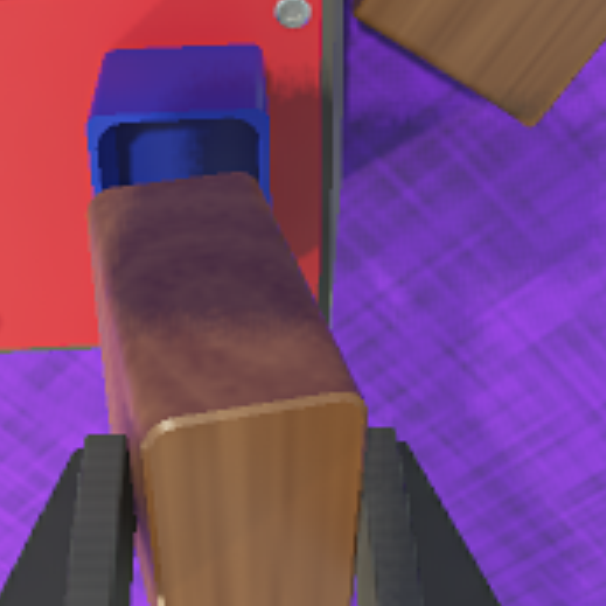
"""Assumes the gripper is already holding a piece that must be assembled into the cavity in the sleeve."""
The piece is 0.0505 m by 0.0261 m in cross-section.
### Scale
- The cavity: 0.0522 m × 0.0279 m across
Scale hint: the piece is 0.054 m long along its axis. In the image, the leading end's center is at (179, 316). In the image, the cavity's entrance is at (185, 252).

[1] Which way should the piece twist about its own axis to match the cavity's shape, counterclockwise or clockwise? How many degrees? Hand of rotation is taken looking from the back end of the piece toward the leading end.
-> Counterclockwise, 1°
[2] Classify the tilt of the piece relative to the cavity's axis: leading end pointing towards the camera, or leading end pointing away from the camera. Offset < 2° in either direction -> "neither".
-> neither
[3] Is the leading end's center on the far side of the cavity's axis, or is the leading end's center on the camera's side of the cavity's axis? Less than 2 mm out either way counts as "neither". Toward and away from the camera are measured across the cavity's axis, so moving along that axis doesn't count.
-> Camera's side
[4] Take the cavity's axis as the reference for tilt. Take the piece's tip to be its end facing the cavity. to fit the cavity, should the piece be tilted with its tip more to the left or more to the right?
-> right
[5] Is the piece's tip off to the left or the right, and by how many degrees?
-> The left, 12°
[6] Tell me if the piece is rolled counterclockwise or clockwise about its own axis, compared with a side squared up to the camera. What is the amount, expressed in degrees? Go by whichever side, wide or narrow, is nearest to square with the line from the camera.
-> Clockwise, 12°
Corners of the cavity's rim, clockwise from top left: (94, 124), (260, 117), (265, 366), (121, 371)
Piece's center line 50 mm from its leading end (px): (252, 542)
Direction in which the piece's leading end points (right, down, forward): [-0.23, -0.66, 0.71]
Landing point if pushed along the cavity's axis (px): (184, 232)
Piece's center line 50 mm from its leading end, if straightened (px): (169, 541)
